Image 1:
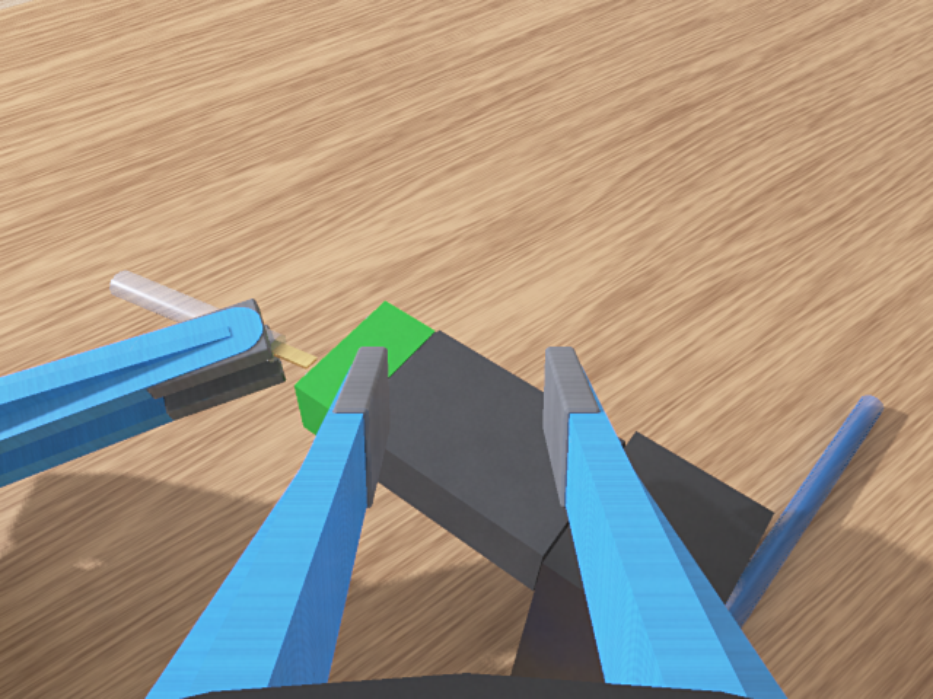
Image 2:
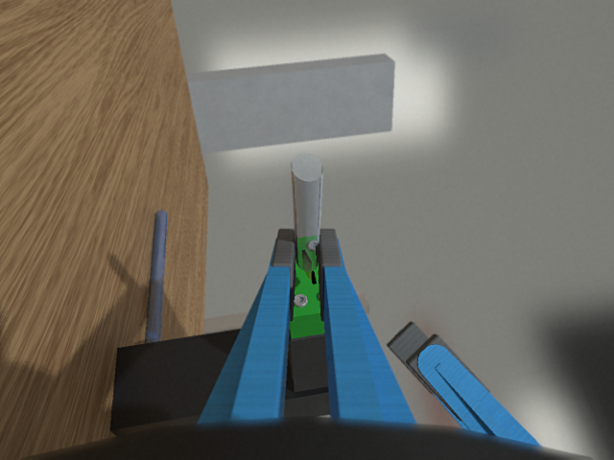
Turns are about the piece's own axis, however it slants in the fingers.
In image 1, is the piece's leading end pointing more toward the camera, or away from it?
Toward
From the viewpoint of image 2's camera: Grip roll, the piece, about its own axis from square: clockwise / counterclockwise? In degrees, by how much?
27° counterclockwise
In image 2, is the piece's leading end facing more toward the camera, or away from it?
Away
